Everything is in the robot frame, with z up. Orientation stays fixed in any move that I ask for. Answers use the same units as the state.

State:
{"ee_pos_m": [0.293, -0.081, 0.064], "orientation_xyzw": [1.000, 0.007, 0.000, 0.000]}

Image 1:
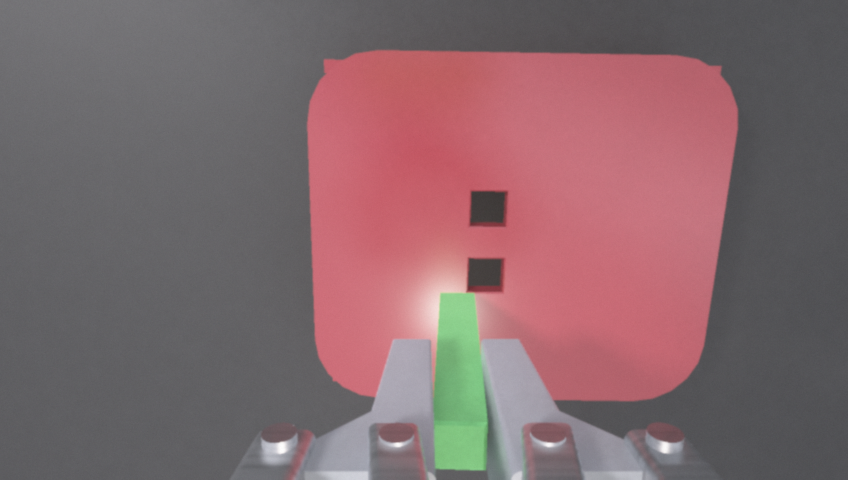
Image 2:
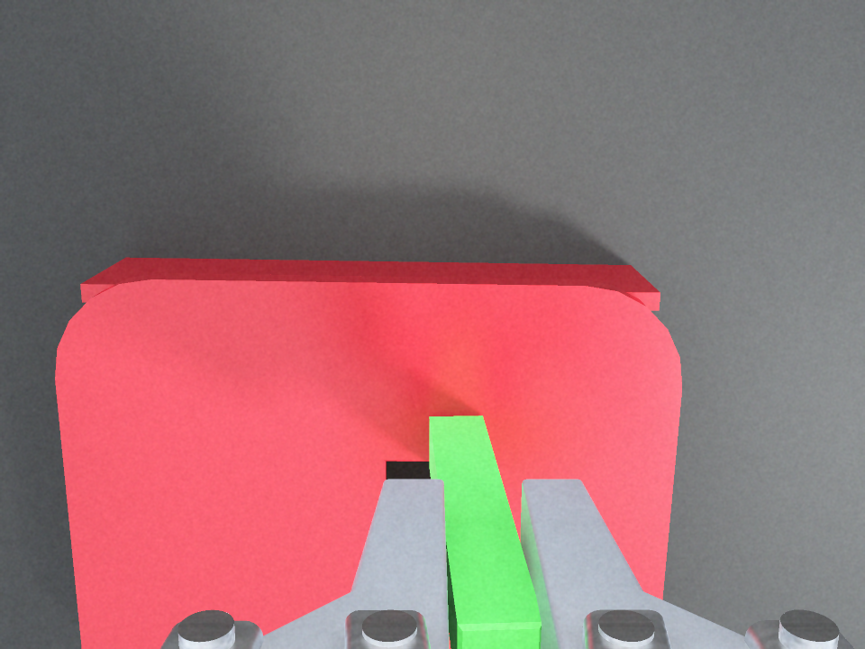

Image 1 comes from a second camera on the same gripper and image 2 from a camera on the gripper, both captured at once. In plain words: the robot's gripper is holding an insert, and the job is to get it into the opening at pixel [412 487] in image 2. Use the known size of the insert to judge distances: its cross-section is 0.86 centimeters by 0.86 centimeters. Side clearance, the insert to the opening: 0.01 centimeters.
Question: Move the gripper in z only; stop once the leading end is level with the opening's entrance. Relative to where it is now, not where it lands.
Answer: [0.000, 0.000, 0.000]
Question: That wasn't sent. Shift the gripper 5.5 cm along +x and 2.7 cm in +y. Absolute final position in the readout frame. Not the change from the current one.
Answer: [0.348, -0.054, 0.064]
